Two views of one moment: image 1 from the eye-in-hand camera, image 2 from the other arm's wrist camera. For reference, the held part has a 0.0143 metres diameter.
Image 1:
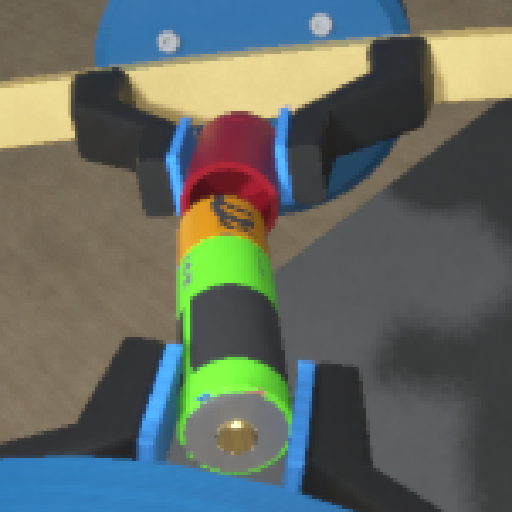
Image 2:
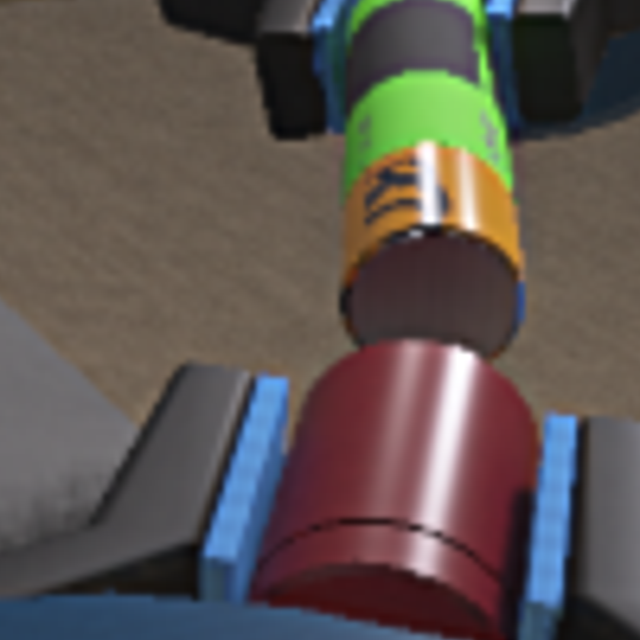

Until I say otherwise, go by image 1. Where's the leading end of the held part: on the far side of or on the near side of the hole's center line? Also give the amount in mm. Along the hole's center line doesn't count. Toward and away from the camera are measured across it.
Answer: 2.4 mm to the near side

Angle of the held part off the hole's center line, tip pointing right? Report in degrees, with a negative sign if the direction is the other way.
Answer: -8

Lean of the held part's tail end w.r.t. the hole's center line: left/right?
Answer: Right
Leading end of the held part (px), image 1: (222, 233)
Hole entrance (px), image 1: (229, 206)
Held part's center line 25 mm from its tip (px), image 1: (228, 319)
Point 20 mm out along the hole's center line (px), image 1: (216, 264)
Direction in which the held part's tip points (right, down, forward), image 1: [-0.03, -0.55, 0.83]
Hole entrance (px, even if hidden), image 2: (417, 442)
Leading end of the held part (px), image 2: (433, 306)
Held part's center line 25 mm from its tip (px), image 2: (425, 153)
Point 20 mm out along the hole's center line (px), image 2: (447, 292)
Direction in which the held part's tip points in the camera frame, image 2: [0.02, 0.55, -0.84]
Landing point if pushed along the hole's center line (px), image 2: (411, 415)
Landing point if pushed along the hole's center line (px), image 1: (230, 194)

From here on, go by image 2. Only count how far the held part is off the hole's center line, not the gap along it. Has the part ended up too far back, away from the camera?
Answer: No

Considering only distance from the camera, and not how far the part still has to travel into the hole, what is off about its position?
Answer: It is too close to the camera
